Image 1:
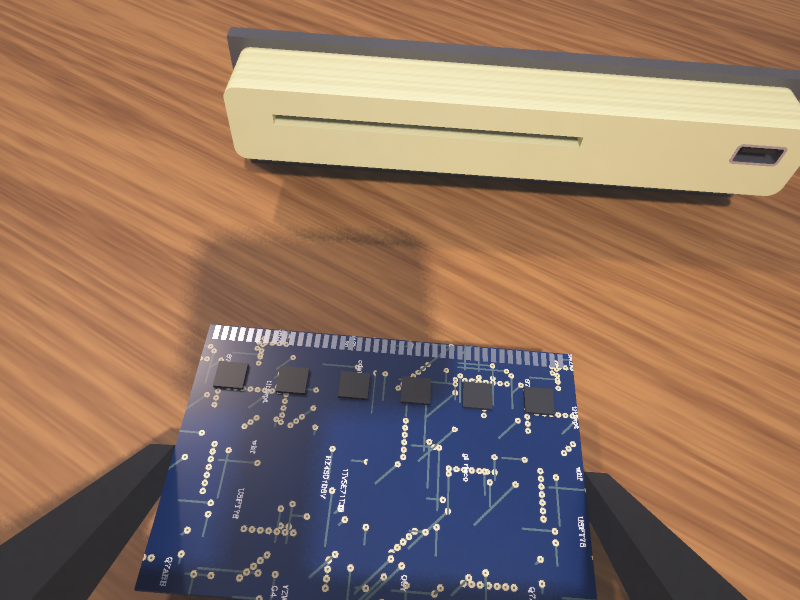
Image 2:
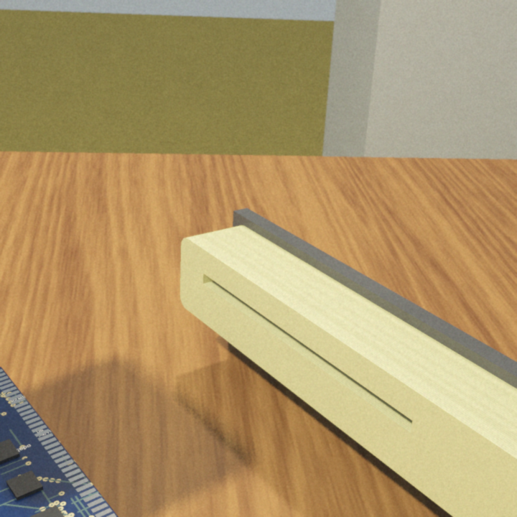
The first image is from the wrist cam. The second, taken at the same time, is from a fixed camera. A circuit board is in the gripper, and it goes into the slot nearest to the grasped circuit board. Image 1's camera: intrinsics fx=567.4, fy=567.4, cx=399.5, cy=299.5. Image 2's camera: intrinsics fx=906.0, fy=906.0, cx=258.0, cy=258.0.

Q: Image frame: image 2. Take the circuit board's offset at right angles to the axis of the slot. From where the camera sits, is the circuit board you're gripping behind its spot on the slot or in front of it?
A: Behind
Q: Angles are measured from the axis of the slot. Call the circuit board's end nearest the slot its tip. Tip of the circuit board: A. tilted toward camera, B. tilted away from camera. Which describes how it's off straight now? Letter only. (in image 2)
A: A
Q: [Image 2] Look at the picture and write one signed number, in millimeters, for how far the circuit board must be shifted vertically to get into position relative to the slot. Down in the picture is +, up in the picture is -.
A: -8.1 mm
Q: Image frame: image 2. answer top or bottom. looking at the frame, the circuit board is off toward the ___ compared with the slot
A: bottom
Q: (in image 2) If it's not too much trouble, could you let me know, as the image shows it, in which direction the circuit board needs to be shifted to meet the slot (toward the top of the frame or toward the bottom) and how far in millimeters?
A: Toward the top of the frame, 8.1 mm
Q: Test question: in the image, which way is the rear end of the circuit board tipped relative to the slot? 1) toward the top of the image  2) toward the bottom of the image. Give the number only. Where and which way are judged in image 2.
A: 2
